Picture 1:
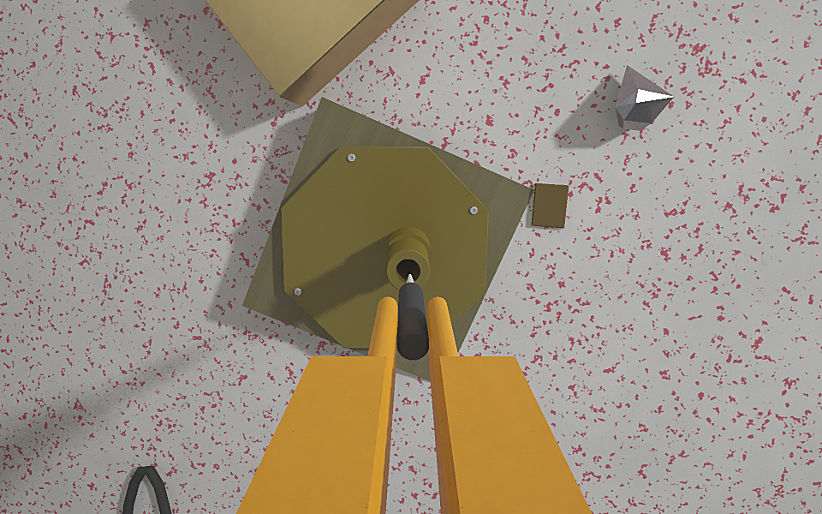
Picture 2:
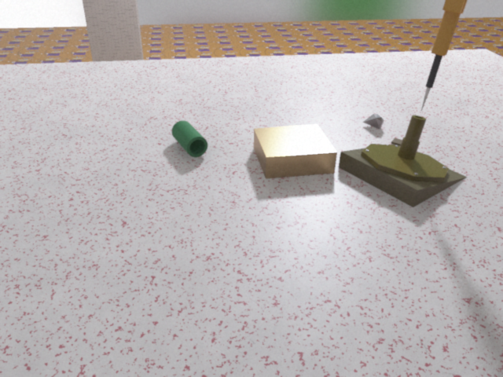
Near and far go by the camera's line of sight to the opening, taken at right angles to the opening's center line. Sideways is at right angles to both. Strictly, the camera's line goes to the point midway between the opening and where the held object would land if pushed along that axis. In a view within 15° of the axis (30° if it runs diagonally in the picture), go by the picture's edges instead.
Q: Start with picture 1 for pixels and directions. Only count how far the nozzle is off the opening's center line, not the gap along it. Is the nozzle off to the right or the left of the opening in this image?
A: The right
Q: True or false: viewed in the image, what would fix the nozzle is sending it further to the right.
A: False
